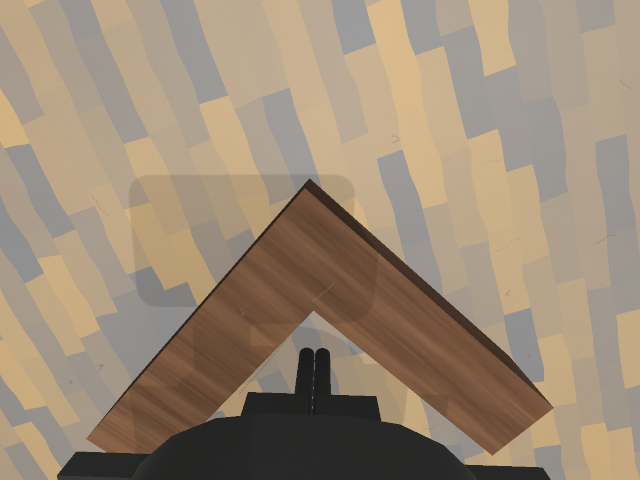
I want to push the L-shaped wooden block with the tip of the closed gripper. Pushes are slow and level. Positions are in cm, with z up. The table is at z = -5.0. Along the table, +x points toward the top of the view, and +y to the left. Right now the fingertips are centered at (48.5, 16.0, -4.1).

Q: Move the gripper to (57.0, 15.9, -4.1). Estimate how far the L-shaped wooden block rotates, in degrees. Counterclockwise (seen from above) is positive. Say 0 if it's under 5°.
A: 20

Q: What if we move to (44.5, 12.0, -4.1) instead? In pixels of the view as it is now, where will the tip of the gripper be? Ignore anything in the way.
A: (426, 460)

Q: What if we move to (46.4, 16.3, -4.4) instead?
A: (305, 406)
